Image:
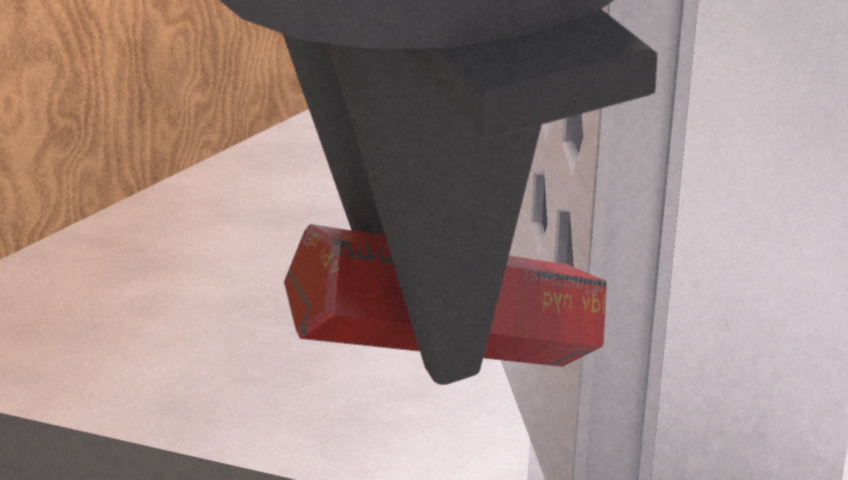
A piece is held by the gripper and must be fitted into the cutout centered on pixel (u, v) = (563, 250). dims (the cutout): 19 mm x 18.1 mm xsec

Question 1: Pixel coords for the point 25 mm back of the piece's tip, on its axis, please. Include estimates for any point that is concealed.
(467, 300)
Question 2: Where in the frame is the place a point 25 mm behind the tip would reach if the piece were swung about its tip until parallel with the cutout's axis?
(443, 316)
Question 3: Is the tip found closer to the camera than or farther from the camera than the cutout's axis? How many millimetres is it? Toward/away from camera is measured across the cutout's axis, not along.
37 mm closer
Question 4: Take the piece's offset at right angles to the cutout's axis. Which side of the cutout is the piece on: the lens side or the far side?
the lens side
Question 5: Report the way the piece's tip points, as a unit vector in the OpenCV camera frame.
[0.84, 0.13, 0.52]
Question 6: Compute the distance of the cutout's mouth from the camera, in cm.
27.8 cm
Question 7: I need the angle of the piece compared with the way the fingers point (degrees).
62.8
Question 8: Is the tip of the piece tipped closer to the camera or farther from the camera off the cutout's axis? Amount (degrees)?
26.1 degrees farther
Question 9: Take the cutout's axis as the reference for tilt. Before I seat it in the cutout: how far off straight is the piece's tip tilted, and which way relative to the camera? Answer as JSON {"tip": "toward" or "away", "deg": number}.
{"tip": "away", "deg": 26.1}
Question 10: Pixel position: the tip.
(580, 315)
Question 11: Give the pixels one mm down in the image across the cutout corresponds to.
4.8
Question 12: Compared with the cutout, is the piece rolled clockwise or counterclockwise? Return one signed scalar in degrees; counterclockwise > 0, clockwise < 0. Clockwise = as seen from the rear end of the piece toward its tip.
-10.8
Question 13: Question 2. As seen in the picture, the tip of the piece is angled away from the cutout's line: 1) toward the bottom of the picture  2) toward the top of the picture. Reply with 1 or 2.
1
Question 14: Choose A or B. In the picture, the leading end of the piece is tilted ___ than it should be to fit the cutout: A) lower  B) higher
A
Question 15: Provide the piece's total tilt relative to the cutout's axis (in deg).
27.0
